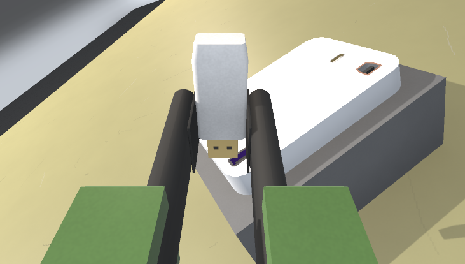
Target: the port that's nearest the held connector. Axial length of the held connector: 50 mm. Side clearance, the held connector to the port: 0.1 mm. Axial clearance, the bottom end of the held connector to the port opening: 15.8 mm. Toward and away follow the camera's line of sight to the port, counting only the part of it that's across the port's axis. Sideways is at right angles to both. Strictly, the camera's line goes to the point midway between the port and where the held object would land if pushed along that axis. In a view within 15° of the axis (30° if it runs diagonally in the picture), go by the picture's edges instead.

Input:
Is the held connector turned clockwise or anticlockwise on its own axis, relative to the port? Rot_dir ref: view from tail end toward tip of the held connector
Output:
Clockwise

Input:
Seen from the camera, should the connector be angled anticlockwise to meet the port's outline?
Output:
Yes

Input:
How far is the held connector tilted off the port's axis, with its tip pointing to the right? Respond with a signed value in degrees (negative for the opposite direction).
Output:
-21

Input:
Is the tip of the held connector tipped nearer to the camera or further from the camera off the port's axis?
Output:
Further

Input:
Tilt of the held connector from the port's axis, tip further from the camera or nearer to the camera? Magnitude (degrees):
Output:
Further, 8°

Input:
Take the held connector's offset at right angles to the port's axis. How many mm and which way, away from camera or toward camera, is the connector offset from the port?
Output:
11 mm toward the camera.
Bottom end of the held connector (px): (223, 154)
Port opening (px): (242, 155)
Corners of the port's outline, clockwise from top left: (229, 160), (250, 145), (255, 150), (234, 165)
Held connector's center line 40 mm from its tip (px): (220, 66)
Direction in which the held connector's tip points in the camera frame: [0.00, 0.79, 0.61]
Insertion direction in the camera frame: [0.38, 0.74, 0.56]
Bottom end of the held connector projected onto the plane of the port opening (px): (237, 178)
